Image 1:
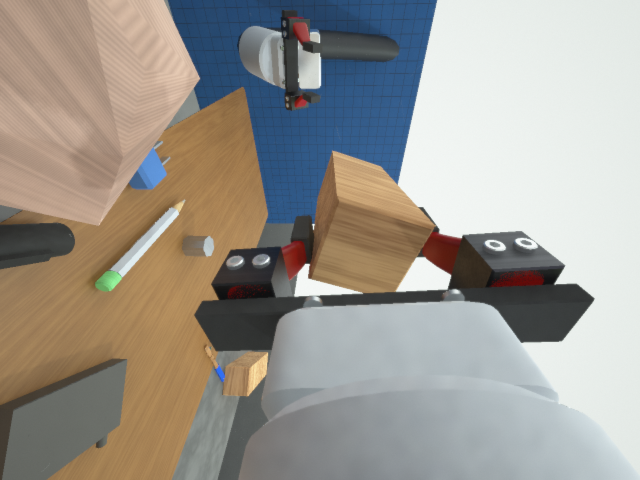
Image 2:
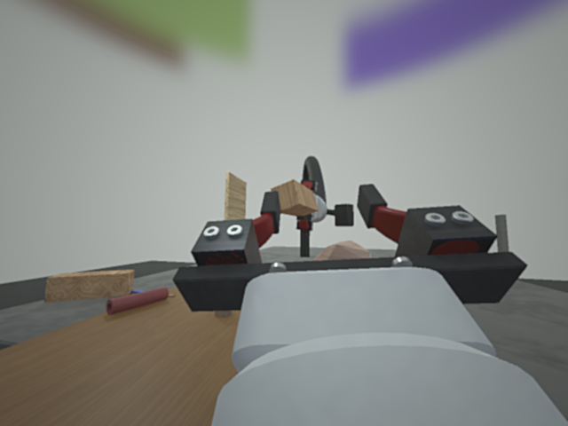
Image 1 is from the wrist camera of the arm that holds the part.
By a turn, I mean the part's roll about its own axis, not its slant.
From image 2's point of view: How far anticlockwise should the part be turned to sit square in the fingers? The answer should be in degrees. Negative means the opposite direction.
-22.5

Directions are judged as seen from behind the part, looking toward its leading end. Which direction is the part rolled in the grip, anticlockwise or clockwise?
Clockwise

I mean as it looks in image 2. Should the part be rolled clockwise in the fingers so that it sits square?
Yes

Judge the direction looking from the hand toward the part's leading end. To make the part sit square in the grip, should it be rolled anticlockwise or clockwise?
Anticlockwise
